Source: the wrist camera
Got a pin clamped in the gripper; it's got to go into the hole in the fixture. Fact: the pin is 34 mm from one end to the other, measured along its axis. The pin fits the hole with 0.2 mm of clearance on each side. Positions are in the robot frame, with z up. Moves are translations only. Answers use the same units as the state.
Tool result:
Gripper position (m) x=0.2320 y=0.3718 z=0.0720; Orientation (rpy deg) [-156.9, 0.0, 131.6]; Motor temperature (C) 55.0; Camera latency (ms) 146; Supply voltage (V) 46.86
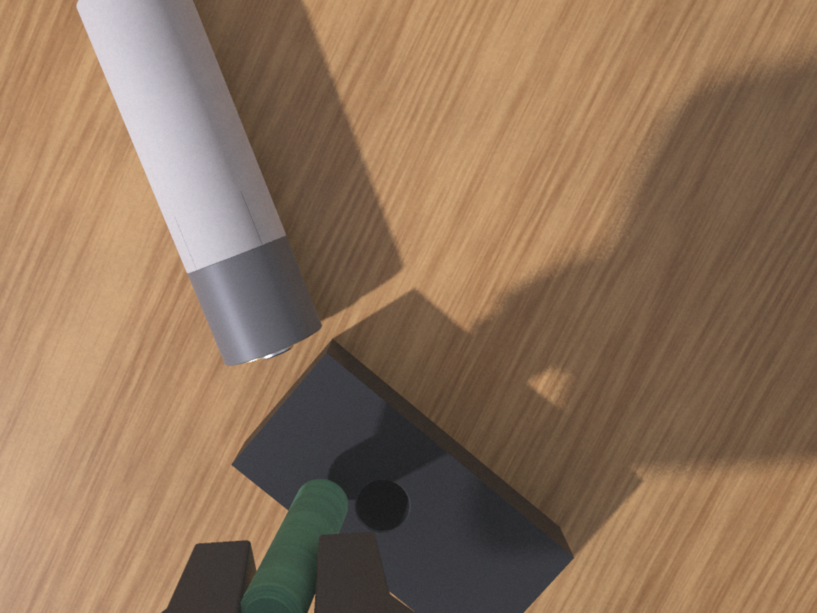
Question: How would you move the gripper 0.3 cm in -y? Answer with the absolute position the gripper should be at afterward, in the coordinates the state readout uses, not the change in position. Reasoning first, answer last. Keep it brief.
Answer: Now at x=0.2320 y=0.3718 z=0.0720
Move by x=0.0000 y=-0.0030 z=0.0000
x: 0.2320 + 0.0000 = 0.2320
y: 0.3718 - 0.0030 = 0.3688
z: 0.0720 + 0.0000 = 0.0720
Answer: x=0.2320 y=0.3688 z=0.0720
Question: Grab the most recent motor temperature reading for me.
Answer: 55.0 C
